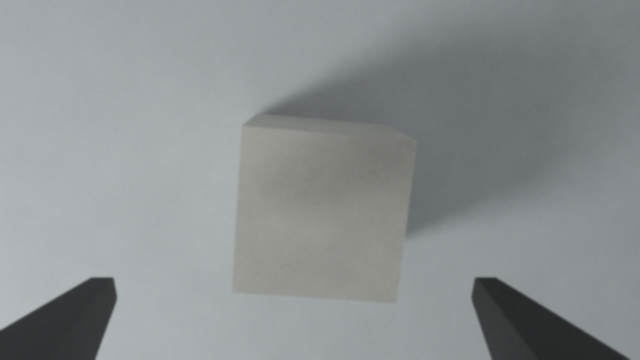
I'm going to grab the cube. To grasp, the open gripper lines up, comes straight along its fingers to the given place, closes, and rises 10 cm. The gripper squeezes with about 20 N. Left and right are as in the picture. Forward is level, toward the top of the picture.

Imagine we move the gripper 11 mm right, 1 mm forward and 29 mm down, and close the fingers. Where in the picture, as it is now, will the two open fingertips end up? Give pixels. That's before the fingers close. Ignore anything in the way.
(175, 250) and (476, 251)

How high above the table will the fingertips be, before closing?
69 mm

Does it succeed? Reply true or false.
false

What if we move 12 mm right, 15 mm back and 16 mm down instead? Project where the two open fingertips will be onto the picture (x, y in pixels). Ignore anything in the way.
(172, 309) and (489, 308)

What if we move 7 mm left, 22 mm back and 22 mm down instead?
(122, 320) and (428, 319)
